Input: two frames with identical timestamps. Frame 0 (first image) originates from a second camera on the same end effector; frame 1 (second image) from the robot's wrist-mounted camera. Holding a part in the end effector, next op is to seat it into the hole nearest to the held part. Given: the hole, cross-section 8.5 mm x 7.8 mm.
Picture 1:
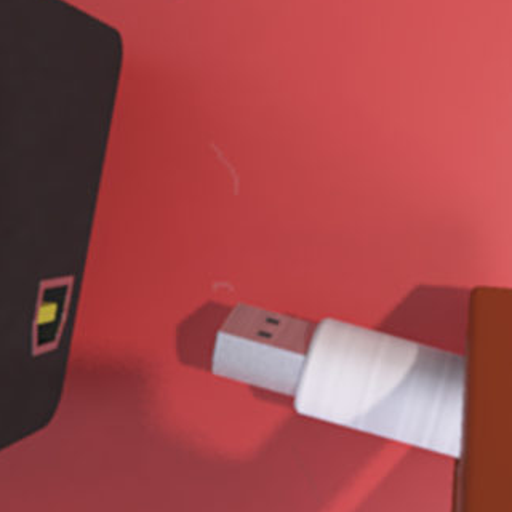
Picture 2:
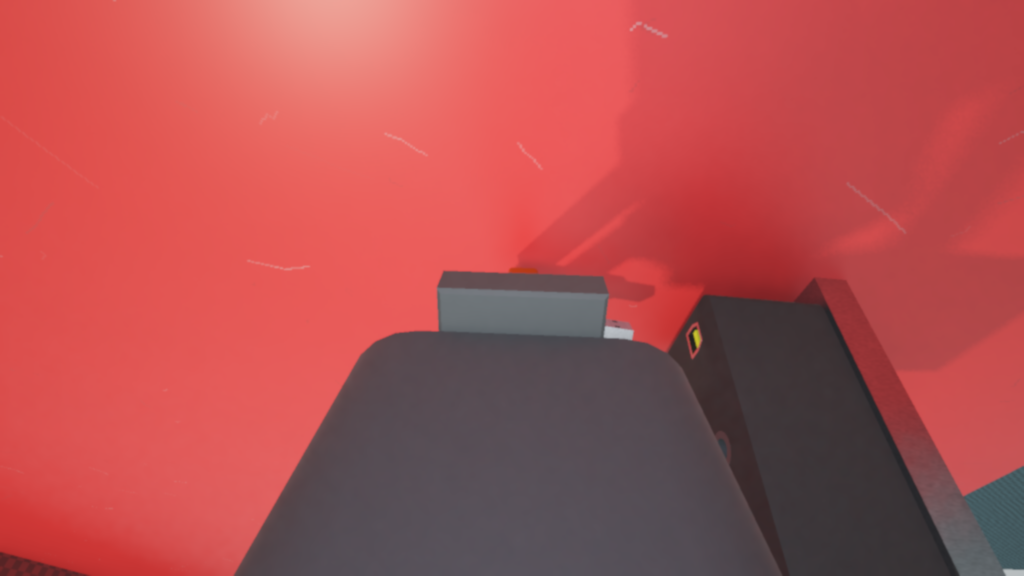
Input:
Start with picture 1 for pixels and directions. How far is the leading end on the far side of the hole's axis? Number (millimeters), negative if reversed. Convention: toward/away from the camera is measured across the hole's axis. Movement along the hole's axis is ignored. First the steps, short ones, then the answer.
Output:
Picture 1: leading end at [222, 339], hole at [51, 315]
Picture 2: leading end at [628, 335], hole at [694, 338]
Let g be the gap along the axis, d the offset away from picture 1's camera, and s the offset downward in picture 1
s ≈ -0.4 mm
In picture 1 it looks 21.4 mm out along the axis: 0.94 g + 0.35 d = 21.4
In picture 2 it looks 0.7 mm across the axis (down is positive): -0.89 d - 0.45 s = 0.7
Solving: g = 23.0 mm, d = -0.6 mm
Answer: -0.6
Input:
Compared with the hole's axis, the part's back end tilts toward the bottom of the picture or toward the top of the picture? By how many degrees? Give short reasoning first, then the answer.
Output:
Leading end at [222, 339]
30 mm back along its center line: [438, 399]
If it were straight, that would be at [443, 374]
The difference has a component of 26.1 px toward the bottom of the picture
At about 7.59 px/mm, that's 26.1 / 7.59 = 3.4 mm
Its back end leans asin(3.4 / 30) = 7° that way, so its leading end points toward the top of the picture
Answer: 7° down
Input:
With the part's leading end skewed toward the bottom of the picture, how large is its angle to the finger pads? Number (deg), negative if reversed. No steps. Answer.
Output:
-10
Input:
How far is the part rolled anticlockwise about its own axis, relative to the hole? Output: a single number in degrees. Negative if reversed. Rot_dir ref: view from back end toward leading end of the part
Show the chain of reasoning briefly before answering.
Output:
Across its leading end, its midline runs from [218, 361] to [227, 316]
Matched to the hole, that would run from [214, 365] to [230, 312]
So it's rolled about 24° anticlockwise
Answer: 24
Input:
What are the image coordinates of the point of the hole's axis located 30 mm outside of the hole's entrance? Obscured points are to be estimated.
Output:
[273, 350]
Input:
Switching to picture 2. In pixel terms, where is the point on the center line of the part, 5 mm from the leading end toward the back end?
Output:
[614, 333]
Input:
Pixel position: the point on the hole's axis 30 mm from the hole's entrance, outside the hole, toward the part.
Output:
[609, 331]
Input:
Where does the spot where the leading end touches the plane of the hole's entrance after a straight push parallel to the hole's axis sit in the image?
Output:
[694, 341]
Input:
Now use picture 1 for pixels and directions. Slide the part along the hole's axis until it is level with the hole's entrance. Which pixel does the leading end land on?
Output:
[50, 311]
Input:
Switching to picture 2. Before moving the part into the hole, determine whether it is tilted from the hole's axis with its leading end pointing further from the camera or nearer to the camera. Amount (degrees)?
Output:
5° further
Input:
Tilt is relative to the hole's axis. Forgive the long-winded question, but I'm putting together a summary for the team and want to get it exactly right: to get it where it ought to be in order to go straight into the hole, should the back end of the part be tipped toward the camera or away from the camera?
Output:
Away
